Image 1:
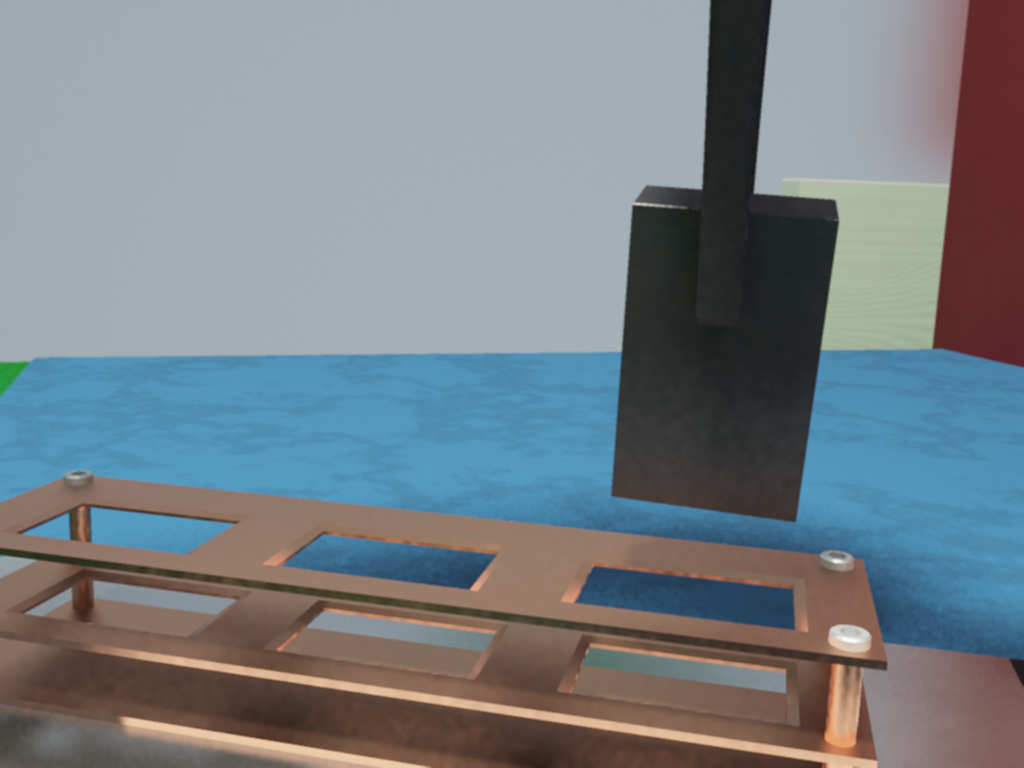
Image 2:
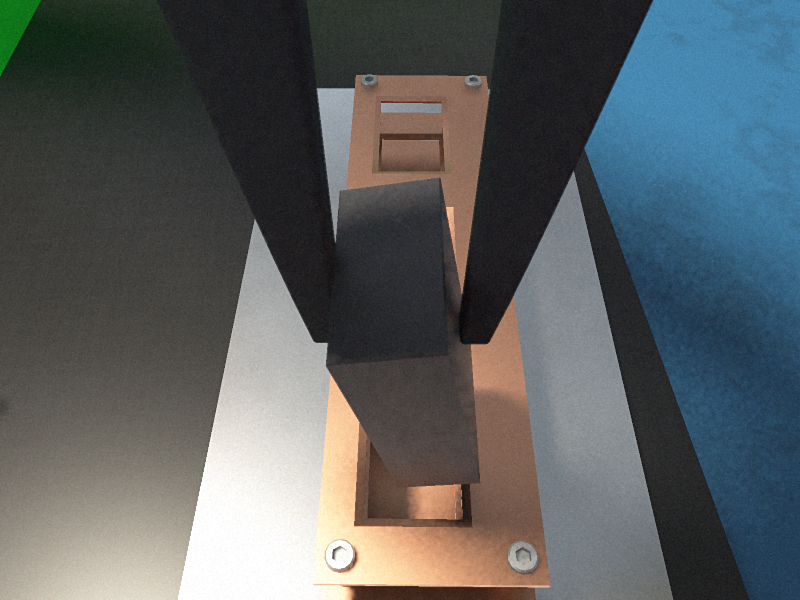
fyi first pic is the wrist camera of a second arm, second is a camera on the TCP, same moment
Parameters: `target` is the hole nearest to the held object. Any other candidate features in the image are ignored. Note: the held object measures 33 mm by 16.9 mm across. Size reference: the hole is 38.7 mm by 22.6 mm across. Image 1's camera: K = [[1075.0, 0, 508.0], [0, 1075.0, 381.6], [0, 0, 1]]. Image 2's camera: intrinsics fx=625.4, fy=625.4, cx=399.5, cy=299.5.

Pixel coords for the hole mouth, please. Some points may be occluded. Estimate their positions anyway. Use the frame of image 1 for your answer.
(687, 589)

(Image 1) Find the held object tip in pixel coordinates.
(705, 489)

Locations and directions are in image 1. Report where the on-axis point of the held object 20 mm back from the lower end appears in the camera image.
(716, 390)

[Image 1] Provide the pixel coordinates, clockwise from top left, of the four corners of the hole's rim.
(594, 558), (793, 581), (795, 626), (573, 598)

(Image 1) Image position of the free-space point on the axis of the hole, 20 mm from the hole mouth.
(694, 485)

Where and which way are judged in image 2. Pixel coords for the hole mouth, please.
(412, 438)

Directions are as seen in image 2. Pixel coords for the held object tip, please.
(436, 411)

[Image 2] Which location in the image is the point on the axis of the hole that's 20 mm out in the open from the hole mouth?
(414, 399)

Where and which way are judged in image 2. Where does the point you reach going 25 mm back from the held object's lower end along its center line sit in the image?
(418, 356)

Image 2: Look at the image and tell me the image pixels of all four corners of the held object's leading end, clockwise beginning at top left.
(399, 349), (470, 343), (480, 483), (398, 488)

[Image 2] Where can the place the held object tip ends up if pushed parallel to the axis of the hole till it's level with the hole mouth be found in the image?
(433, 445)

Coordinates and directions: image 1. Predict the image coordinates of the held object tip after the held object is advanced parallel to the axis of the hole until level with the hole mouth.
(698, 581)

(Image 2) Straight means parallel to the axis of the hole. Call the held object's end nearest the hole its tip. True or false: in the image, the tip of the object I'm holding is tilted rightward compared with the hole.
True

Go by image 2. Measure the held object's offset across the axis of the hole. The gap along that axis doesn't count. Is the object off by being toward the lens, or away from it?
Toward the lens, 1.4 mm.

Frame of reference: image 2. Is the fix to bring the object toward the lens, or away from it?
Away from the lens, 1.4 mm.

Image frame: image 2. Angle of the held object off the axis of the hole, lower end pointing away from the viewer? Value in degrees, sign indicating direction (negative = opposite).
+3

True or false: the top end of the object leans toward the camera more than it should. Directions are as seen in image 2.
True
